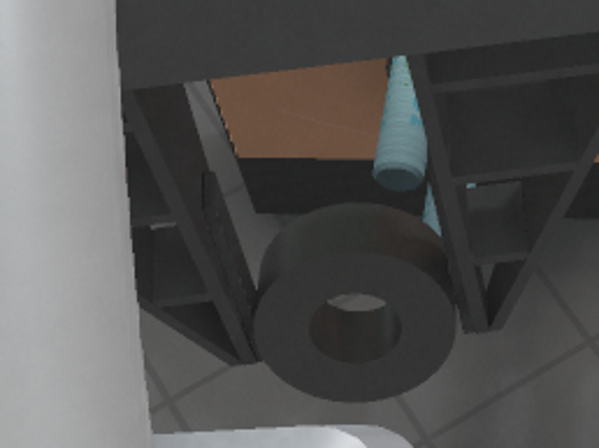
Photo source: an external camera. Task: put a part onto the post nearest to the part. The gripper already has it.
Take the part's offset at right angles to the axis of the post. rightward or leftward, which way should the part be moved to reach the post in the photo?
rightward
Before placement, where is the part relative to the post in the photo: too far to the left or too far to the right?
It's too far to the left.
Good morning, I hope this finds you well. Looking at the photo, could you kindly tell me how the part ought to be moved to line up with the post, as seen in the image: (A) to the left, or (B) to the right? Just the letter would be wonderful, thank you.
B
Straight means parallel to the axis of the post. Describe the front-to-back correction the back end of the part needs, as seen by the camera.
Leaning away from the camera
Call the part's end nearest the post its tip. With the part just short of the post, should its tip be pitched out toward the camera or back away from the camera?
Out toward the camera
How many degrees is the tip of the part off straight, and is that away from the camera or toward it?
19°, away from the camera
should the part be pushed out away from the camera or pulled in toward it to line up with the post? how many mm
pulled in toward the camera, 2 mm
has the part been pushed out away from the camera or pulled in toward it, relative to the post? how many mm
pushed out away from the camera, 2 mm
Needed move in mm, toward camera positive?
2 mm
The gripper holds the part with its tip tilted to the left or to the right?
The tip is tilted to the left.
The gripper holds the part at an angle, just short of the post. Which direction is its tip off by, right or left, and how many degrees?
Left, 5 degrees
